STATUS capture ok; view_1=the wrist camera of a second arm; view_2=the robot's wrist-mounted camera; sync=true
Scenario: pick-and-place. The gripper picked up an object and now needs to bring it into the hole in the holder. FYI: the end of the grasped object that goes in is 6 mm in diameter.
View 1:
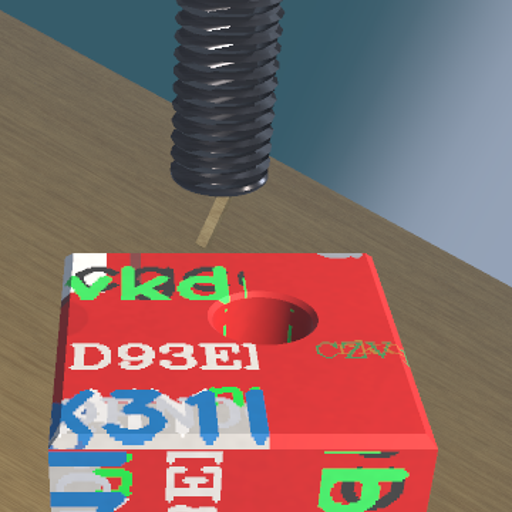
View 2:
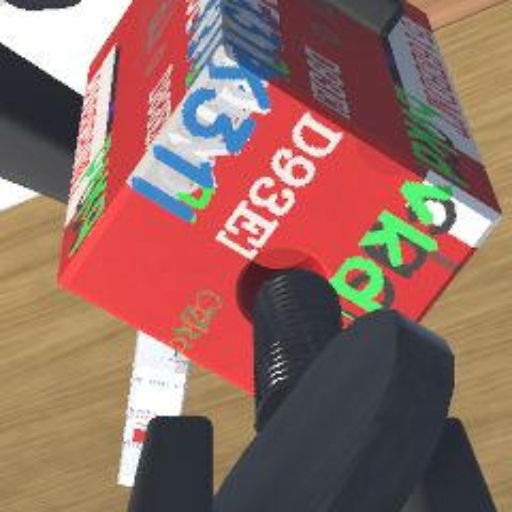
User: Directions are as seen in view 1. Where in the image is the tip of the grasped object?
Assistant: x=219, y=177

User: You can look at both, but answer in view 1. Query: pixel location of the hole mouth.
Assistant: x=262, y=317

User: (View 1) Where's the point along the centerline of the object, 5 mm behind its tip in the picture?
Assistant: x=224, y=93

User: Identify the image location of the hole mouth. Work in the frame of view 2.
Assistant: x=284, y=291

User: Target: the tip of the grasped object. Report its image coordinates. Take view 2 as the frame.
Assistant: x=296, y=306

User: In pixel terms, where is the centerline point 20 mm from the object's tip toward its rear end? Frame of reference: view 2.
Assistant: x=305, y=460

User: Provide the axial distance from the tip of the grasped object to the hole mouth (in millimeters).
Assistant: 10 mm

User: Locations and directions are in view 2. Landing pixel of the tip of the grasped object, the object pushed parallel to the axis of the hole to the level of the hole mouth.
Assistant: x=289, y=242

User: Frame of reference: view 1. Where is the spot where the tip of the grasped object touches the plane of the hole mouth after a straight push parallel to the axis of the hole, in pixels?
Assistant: x=211, y=331

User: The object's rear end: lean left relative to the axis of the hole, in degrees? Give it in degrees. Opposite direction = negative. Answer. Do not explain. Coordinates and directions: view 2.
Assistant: 1.5

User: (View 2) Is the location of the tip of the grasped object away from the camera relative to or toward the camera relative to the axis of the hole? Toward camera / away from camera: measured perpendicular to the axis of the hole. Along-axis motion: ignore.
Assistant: toward

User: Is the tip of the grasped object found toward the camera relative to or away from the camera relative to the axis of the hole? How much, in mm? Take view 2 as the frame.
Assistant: toward, 4 mm

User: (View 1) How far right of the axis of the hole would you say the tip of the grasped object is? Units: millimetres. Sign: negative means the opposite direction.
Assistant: -3

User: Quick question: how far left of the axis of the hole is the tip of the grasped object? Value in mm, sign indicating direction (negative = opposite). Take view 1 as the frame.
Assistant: 3
